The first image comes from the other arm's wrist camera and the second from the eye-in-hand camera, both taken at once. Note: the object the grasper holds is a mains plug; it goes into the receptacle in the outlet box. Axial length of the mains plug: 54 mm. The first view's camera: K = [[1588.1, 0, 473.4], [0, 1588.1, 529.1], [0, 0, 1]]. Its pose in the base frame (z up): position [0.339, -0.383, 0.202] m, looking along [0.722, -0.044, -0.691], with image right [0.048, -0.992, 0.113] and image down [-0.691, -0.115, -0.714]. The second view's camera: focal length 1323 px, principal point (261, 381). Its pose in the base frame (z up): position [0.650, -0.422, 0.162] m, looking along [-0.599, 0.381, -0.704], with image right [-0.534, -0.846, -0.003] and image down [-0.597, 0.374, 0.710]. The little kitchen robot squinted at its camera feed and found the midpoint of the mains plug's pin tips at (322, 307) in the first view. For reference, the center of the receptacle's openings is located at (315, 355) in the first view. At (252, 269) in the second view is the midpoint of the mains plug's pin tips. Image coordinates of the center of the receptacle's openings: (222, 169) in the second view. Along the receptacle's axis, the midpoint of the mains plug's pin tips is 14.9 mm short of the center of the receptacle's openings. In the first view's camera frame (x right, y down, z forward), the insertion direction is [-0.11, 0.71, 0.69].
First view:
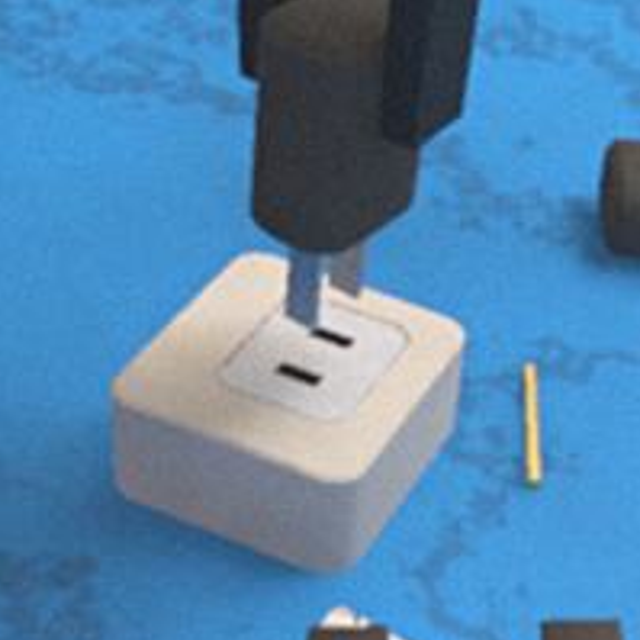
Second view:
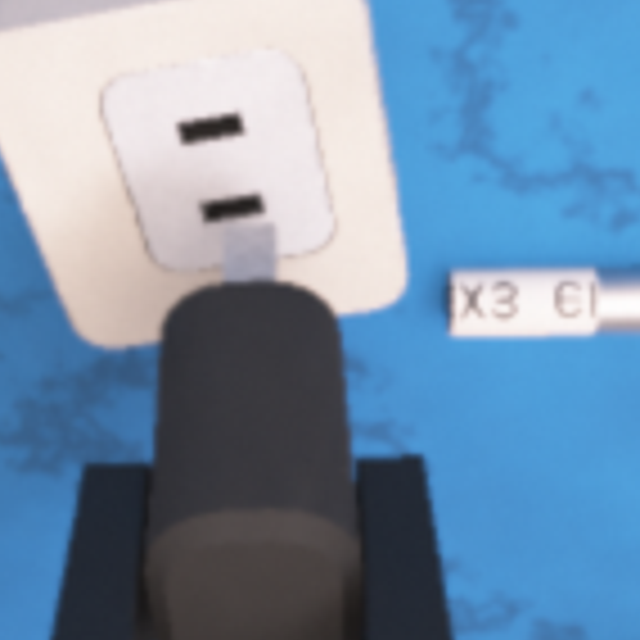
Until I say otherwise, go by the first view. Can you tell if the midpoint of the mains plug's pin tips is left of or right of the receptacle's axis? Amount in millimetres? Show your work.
Tip at (322, 307), receptacle at (315, 355)
Gap along the axis ≈ 14.9 mm
Pushed straight in, it lands at (318, 375)
Its miss has a component of 4.5 px right
Scale that way ≈ 5.59 px/mm
Offset = 4.5 / 5.59 = 0.8 mm
=> Right, 0.8 mm
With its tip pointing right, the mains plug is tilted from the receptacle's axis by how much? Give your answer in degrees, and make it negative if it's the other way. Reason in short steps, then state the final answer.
Tip at (322, 307)
50 mm back along its center line: (351, 36)
If it were straight, that would be at (338, 38)
The difference has a component of 12.3 px right
At about 6.67 px/mm, that's 12.3 / 6.67 = 1.8 mm
Its back end leans asin(1.8 / 50) = 2° that way, so its tip points left
=> -2
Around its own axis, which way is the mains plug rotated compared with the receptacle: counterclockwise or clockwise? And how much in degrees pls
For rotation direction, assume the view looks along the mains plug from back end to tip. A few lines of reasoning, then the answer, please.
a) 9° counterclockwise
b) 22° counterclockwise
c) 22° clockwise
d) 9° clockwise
Across its tip, its midline runs from (308, 300) to (337, 315)
Matched to the receptacle, that would run from (306, 301) to (339, 314)
So it's rolled about 9° clockwise
=> d
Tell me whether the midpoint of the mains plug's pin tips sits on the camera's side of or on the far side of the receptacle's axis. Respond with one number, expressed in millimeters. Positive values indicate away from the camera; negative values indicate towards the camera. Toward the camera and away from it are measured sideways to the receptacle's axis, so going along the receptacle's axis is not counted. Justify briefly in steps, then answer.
The first view: tip at (322, 307), receptacle at (315, 355)
The second view: tip at (252, 269), receptacle at (222, 169)
Let g be the gap along the axis, d the offset away from the first view's camera, and s the offset to the right in the first view
s ≈ 0.8 mm
In the first view it looks 8.2 mm out along the axis: 0.79 g + 0.62 d = 8.2
In the second view it looks 11.9 mm out along the axis: 0.59 g - 0.62 d - 0.52 s = 11.9
Solving: g = 14.9 mm, d = -5.7 mm
=> -5.7
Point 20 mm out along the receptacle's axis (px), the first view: (320, 263)
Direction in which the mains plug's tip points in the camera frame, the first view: [-0.15, 0.73, 0.67]
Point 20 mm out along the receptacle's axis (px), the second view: (217, 271)
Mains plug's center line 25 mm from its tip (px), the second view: (254, 411)
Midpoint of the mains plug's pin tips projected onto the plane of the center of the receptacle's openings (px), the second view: (253, 194)
